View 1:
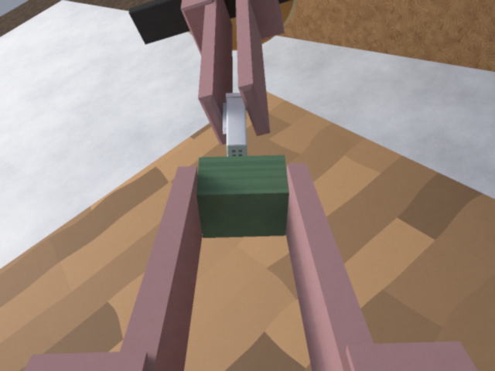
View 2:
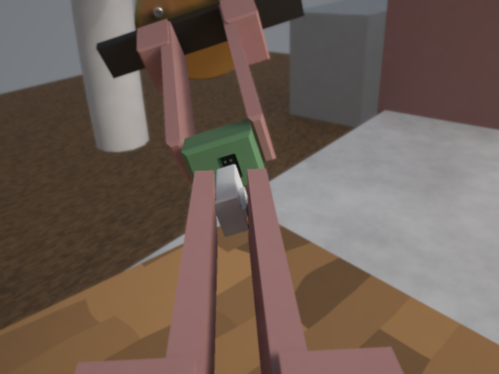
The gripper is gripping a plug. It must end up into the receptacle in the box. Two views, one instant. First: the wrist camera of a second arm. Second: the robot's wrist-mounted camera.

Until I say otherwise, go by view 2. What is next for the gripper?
It's lined up and straight, so guide it straight in.

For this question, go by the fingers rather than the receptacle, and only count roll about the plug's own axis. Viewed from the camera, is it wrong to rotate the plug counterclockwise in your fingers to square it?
Yes
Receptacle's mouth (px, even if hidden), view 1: (237, 176)
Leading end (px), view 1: (237, 155)
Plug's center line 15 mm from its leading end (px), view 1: (236, 125)
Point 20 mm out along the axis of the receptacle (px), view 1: (236, 133)
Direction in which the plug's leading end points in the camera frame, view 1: [0.03, 0.74, -0.67]
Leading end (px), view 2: (229, 178)
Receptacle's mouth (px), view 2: (229, 168)
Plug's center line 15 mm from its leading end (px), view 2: (230, 199)
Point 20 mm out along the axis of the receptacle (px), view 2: (230, 192)
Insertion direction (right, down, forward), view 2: [-0.05, -0.41, 0.91]
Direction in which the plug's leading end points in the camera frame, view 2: [-0.05, -0.41, 0.91]
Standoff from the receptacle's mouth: 9.3 mm
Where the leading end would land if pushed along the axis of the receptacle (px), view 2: (229, 167)
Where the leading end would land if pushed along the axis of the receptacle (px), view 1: (237, 176)

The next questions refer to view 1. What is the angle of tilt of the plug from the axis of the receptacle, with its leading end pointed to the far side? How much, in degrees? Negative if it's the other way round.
0.0
